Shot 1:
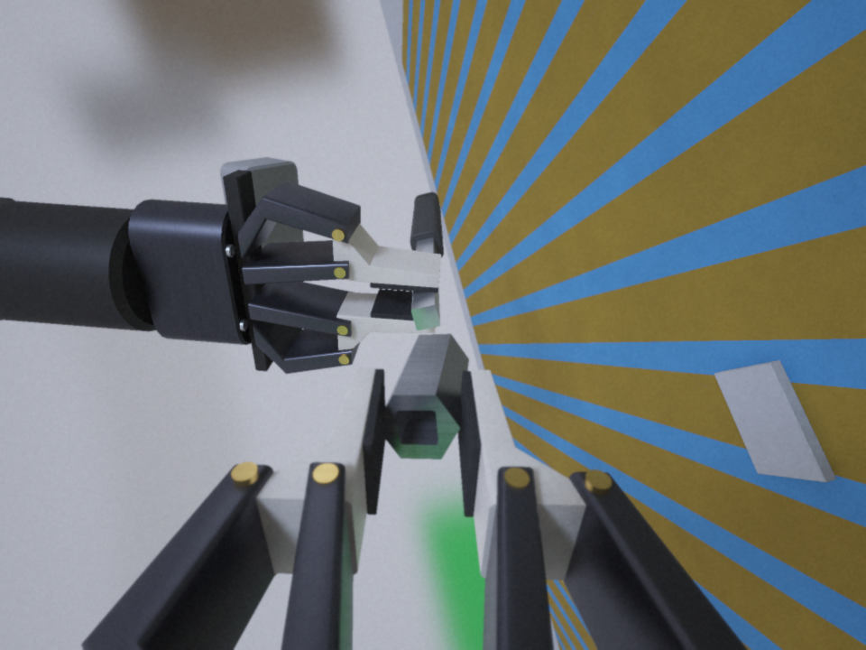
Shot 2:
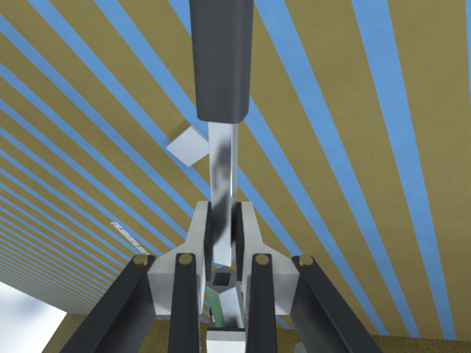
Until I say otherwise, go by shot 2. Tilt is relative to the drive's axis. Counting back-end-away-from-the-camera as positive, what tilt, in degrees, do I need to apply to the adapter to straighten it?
9 degrees
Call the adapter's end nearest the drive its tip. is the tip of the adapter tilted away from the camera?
yes
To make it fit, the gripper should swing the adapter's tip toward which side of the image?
Right
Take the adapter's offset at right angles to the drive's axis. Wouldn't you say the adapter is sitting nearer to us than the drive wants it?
No
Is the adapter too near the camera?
No
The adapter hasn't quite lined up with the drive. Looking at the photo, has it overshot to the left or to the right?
It has overshot to the left.
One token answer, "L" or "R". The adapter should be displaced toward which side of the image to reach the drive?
R
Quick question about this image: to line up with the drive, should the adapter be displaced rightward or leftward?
It should be displaced rightward.
